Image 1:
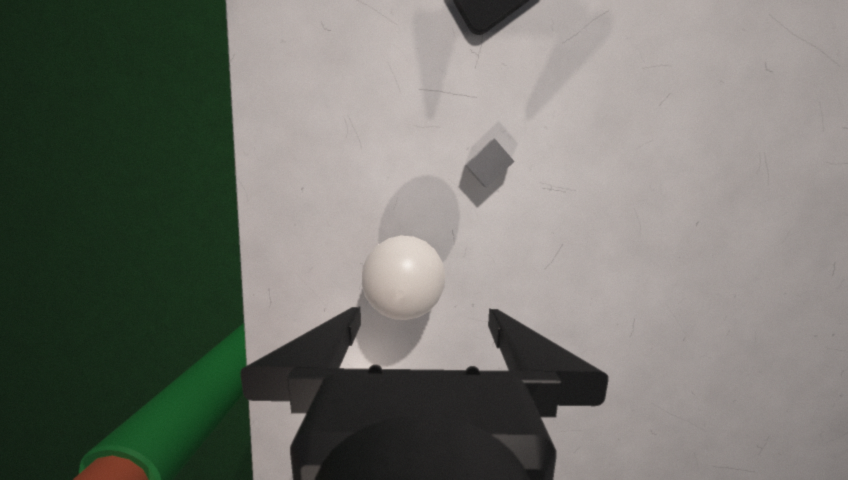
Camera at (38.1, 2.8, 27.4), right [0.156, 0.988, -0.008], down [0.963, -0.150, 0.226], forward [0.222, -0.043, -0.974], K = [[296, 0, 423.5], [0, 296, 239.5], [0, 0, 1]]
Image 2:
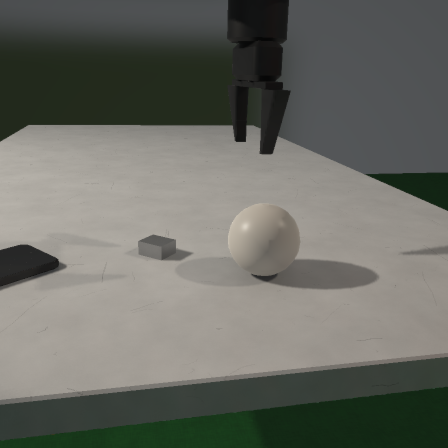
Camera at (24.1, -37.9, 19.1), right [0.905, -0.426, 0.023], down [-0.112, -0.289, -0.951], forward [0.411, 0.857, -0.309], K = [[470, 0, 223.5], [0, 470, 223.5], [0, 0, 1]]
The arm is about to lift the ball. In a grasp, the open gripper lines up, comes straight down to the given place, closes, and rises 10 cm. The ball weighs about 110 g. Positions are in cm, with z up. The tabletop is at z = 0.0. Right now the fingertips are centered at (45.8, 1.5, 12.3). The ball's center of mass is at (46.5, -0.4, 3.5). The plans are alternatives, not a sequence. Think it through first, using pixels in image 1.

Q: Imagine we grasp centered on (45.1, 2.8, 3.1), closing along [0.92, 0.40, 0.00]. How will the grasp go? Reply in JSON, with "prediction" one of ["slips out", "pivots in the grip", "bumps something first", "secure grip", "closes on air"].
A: Open fingertips: (415, 220) and (460, 287)
Their height above the table: 3.1 cm
Way in: clear.
The fingers overlap it by 2.3 cm from their tips.
They meet a corner or a slope.
That's too steep for friction to hold.
Answer: {"prediction": "slips out"}

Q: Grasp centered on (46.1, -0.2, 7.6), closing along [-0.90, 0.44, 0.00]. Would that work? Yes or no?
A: Open fingertips: (388, 334) and (416, 246)
Their height above the table: 7.6 cm
Way in: clear.
Between the pads: nothing. They close 0.5 cm short of it.
Answer: No
